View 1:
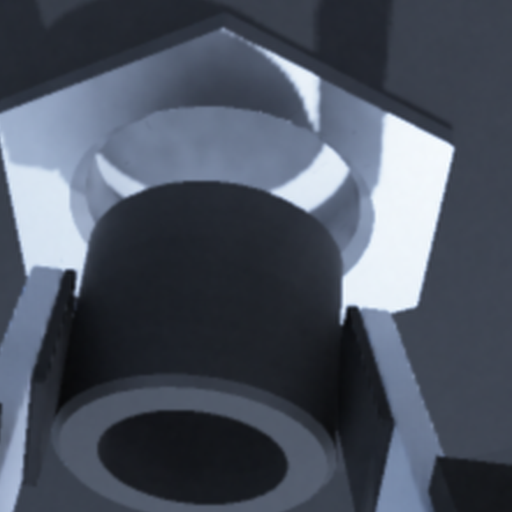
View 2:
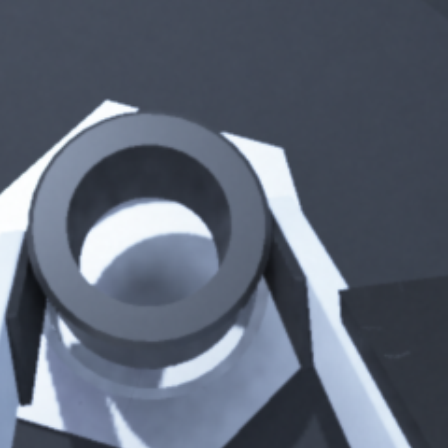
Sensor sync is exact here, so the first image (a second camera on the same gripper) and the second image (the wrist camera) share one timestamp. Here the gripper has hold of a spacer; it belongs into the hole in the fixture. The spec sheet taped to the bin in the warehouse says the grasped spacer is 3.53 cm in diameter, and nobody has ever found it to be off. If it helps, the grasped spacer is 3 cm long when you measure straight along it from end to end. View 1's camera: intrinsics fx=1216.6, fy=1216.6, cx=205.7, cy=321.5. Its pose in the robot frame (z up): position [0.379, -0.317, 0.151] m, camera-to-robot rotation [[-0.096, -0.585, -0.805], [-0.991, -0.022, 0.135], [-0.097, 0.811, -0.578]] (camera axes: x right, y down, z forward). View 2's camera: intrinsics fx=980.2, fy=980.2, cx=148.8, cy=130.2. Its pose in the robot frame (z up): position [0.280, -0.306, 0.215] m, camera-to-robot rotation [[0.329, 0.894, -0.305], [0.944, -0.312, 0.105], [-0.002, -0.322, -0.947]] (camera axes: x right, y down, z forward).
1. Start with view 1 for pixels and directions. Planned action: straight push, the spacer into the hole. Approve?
Yes. It's lined up and straight, so push it straight in.

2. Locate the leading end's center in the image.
x=214, y=267

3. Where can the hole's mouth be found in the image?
x=220, y=217

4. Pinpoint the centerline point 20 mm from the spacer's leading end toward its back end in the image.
x=200, y=390

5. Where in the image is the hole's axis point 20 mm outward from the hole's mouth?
x=207, y=333

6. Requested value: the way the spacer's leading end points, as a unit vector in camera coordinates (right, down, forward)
[0.10, -0.81, 0.58]

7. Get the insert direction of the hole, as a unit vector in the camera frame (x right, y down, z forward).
[0.10, -0.81, 0.58]

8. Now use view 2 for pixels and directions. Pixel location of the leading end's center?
x=149, y=264

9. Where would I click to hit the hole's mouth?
x=149, y=275

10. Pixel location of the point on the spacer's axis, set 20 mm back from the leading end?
x=149, y=238

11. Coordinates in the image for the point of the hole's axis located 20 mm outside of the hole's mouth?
x=149, y=252

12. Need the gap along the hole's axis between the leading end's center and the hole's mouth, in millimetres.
9

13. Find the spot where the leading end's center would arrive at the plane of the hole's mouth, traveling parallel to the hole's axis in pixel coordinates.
x=149, y=273

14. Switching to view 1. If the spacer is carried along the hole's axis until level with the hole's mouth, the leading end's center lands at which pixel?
x=220, y=219

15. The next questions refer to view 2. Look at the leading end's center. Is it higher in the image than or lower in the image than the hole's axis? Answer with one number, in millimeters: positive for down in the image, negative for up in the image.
0
